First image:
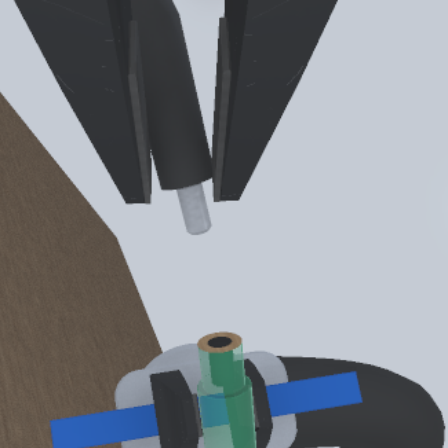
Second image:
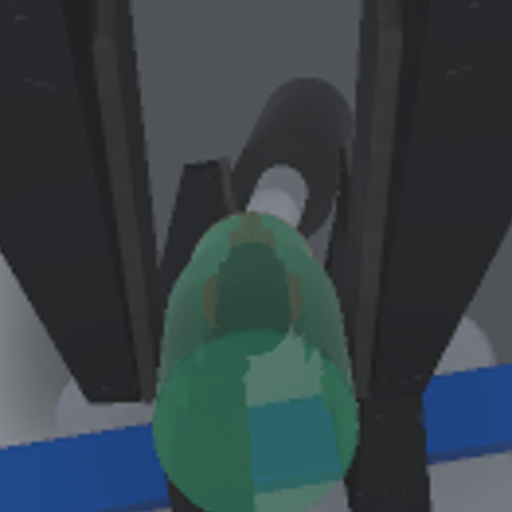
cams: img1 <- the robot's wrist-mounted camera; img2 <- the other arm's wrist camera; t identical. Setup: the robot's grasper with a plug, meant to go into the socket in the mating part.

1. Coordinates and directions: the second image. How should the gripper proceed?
Swing the plug's back end 7 deg left, pivoting on its tip. Move the plug 2.0 mm left and 2.8 mm to the near side. Then slide it straight in.
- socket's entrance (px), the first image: [219, 342]
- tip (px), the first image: [200, 232]
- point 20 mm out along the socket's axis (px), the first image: [211, 264]
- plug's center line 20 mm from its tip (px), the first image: [177, 137]
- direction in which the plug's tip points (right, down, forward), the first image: [0.26, 0.88, 0.41]
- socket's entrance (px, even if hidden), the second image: [252, 277]
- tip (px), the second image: [271, 219]
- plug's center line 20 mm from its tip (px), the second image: [290, 169]
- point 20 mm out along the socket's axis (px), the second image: [250, 214]
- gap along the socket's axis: 28.6 mm
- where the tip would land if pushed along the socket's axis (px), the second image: [277, 308]
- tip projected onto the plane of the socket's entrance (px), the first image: [212, 348]
